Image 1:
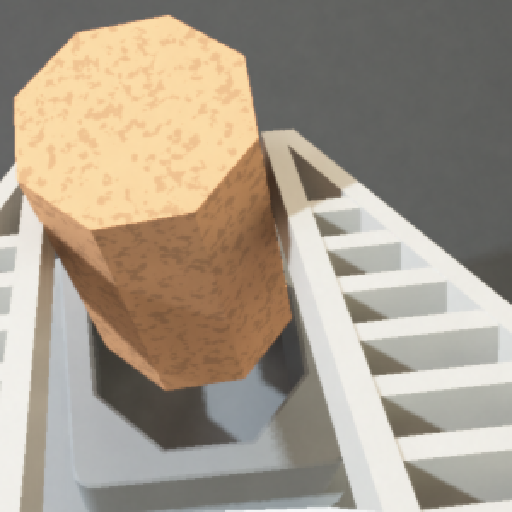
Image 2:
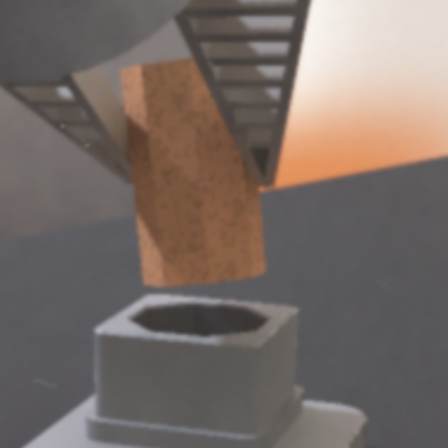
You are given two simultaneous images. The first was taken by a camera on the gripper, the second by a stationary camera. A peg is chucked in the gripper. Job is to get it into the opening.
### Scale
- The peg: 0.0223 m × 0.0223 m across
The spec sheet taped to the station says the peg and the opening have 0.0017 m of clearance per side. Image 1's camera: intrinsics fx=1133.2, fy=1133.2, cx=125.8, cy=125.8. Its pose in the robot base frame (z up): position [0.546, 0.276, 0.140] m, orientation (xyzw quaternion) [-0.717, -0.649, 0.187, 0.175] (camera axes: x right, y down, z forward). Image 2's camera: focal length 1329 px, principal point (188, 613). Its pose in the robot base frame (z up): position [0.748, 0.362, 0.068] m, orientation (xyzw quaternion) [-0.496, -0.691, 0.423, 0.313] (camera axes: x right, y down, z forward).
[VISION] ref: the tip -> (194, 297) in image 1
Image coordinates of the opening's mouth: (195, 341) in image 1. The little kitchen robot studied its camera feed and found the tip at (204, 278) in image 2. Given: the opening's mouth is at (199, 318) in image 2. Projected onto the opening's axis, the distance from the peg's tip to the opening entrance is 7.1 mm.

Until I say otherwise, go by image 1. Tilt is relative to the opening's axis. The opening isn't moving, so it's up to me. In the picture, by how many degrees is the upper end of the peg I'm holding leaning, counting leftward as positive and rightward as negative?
9°
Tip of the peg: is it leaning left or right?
Right.
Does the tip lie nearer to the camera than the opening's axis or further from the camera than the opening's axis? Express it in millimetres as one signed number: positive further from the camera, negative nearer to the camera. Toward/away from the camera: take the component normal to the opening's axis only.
3
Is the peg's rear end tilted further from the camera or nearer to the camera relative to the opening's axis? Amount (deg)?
4° further
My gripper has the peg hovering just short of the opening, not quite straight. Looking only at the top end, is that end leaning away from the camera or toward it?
Away from the camera.
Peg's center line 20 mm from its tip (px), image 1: (166, 217)
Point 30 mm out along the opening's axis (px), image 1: (199, 244)
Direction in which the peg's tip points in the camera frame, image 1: [0.20, 0.55, 0.81]
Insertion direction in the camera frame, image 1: [0.04, 0.49, 0.87]
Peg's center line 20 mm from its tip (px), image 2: (194, 172)
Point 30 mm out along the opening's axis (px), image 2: (201, 158)
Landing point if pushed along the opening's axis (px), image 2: (204, 314)
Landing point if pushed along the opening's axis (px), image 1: (193, 317)
